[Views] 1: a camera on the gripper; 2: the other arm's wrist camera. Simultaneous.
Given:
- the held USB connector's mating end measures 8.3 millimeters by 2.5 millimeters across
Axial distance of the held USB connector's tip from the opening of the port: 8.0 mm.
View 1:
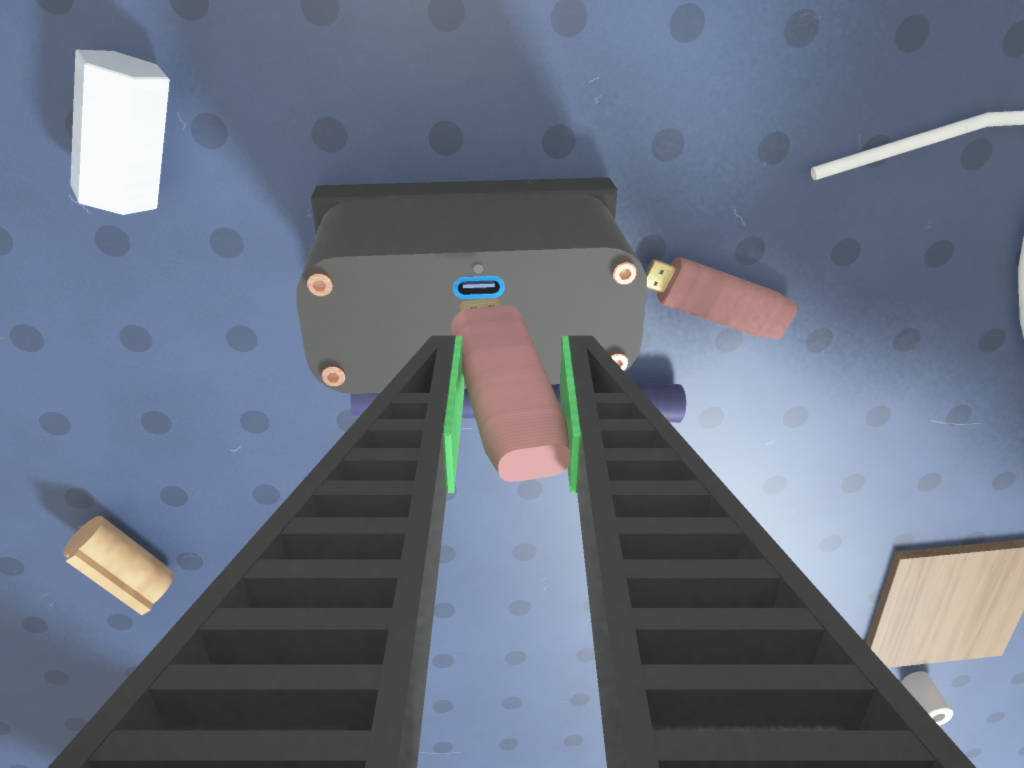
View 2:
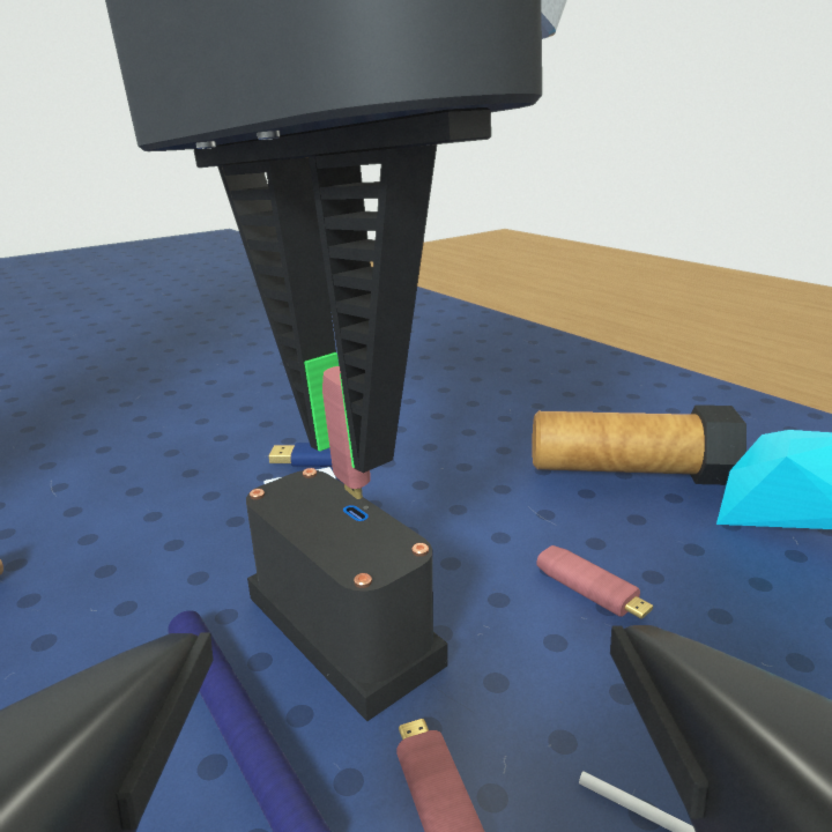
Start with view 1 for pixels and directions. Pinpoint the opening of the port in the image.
(478, 287)
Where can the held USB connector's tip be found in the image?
(479, 304)
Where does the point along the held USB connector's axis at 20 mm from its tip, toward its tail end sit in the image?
(500, 363)
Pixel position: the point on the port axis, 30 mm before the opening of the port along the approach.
(487, 359)
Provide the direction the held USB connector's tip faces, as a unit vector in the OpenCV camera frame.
[-0.22, -0.62, 0.76]
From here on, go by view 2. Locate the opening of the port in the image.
(355, 513)
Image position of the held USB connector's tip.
(353, 492)
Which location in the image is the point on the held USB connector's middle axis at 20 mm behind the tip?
(348, 445)
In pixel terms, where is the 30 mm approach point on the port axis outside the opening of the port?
(350, 433)
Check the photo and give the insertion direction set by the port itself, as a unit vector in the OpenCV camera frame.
[0.02, 0.90, 0.43]
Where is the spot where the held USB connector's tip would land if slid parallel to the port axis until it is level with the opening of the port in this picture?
(355, 512)
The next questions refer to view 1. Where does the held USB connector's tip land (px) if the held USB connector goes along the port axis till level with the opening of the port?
(477, 287)
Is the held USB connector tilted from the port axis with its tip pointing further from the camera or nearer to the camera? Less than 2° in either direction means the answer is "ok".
Nearer
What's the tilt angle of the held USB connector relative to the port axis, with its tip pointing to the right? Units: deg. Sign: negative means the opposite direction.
-6.8
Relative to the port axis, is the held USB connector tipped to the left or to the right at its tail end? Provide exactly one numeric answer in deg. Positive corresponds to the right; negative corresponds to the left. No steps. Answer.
6.8
